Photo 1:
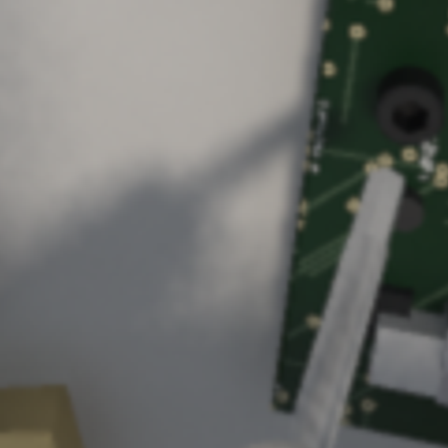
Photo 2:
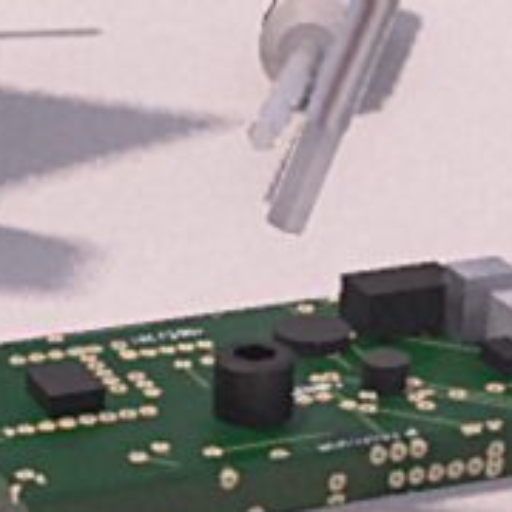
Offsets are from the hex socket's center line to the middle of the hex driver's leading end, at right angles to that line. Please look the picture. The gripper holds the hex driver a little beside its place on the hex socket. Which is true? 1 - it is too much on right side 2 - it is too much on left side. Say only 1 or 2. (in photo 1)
2
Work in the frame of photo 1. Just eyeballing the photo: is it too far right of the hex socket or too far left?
It's too far left.
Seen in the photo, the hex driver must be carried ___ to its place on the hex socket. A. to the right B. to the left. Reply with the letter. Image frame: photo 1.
A
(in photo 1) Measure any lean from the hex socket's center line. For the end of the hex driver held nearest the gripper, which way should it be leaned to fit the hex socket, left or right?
right
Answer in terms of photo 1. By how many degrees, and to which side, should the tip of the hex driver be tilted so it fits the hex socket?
10° to the left
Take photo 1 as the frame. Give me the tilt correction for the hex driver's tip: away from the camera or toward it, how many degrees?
Away from the camera, 17°
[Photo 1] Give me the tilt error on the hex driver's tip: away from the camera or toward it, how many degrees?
Toward the camera, 17°
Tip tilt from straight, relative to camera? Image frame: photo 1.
17° toward the camera.
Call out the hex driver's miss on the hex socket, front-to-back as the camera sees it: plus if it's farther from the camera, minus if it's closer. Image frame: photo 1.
+1.2 mm
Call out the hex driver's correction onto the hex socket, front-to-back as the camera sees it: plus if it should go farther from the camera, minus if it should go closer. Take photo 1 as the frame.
-1.2 mm
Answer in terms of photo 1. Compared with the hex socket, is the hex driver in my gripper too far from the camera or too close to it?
It's too far from the camera.
